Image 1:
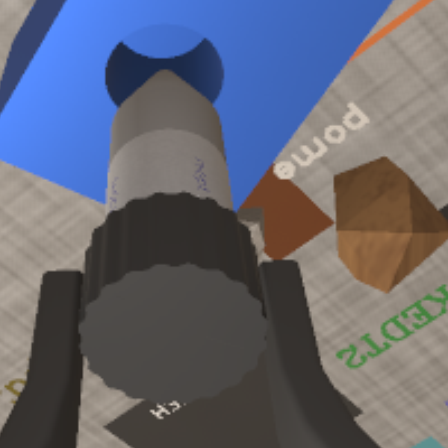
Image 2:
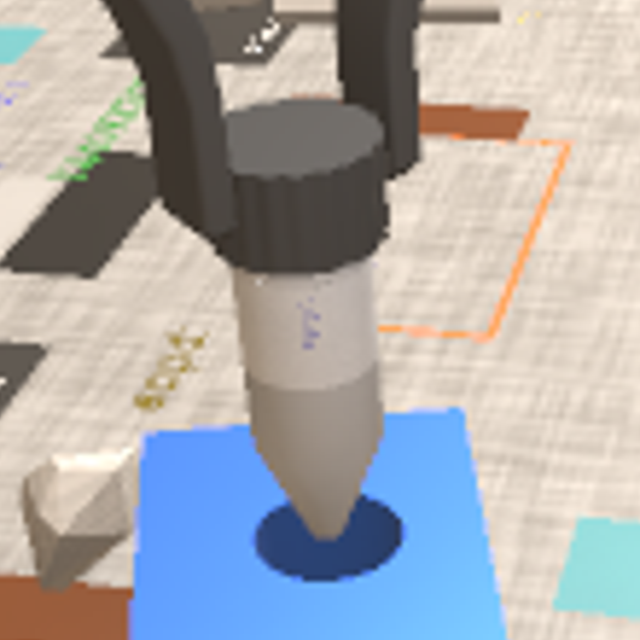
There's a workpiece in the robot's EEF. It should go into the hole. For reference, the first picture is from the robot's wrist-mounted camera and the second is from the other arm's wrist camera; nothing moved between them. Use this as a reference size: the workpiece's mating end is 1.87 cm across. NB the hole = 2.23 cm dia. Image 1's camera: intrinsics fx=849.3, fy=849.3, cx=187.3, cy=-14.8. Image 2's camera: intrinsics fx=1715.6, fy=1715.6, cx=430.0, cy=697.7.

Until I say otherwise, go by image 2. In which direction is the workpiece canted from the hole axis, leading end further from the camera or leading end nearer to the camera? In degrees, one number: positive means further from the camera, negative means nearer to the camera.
0
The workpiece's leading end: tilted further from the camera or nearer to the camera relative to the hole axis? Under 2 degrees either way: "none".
none
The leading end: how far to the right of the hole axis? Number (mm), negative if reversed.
0
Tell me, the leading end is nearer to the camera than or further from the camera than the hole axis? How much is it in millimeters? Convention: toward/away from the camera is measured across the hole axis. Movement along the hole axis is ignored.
0 mm
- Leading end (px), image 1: x=164, y=80
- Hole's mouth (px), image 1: x=164, y=76
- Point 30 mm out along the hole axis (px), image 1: x=168, y=176
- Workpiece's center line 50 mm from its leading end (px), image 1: x=171, y=274
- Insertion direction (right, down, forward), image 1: [-0.04, -0.42, 0.91]
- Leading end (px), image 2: x=327, y=530
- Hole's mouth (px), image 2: x=329, y=535
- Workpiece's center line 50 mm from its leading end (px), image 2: x=297, y=214
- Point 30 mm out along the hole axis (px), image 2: x=312, y=357
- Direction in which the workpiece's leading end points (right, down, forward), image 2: [0.04, 0.74, 0.67]
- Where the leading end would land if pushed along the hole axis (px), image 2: x=327, y=533
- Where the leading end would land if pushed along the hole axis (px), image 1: x=164, y=78
